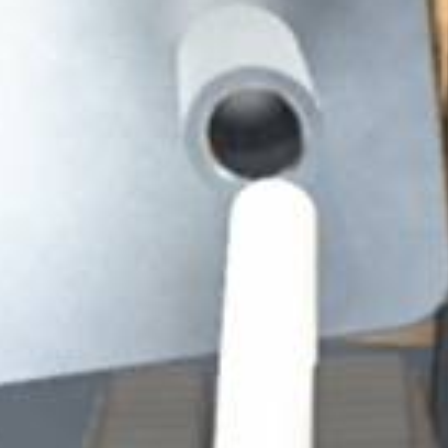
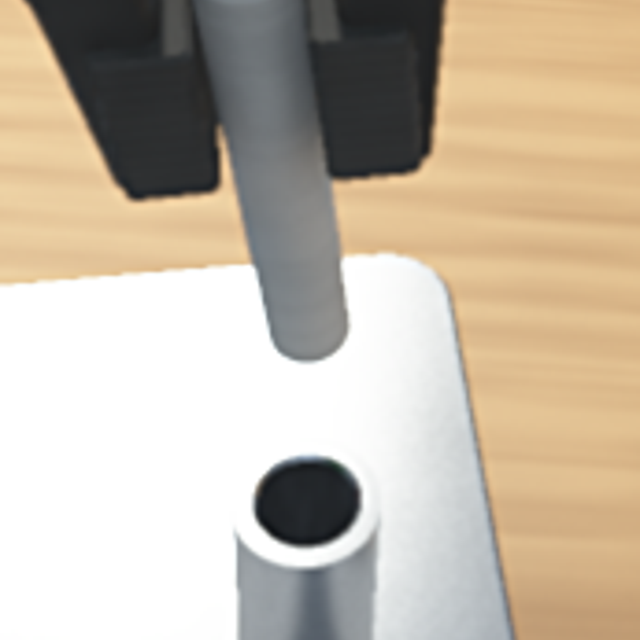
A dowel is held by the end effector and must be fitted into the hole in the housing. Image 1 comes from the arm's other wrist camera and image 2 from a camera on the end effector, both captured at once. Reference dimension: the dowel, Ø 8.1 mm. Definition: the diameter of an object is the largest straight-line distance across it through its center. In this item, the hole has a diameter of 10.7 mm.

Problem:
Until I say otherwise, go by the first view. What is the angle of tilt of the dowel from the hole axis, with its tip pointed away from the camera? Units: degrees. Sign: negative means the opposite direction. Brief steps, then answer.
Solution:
Tip at [274, 215]
30 mm back along its center line: [268, 383]
If it were straight, that would be at [299, 328]
The difference has a component of 50.1 px away from the camera
At about 11.11 px/mm, that's 50.1 / 11.11 = 4.5 mm
Its tail end leans asin(4.5 / 30) = 9° that way, so its tip points towards the camera
Final answer: -9
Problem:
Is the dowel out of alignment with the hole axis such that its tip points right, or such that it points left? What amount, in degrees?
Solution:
7 degrees right
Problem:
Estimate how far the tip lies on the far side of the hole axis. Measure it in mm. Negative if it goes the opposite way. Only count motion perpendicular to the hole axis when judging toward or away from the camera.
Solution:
-0.1
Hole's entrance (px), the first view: [255, 135]
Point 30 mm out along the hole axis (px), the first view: [273, 220]
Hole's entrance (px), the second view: [306, 500]
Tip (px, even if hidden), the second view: [310, 331]
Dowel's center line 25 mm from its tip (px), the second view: [285, 195]
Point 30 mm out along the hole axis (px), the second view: [308, 324]
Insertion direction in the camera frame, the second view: [-0.09, 0.72, 0.69]
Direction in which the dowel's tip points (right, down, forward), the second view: [-0.01, 0.59, 0.81]
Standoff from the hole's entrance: 28.8 mm
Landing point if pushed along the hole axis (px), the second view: [308, 499]
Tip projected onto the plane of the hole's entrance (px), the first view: [256, 134]
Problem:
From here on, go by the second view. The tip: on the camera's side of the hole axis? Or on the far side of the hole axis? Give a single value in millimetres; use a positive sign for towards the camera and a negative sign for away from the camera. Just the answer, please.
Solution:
-0.1
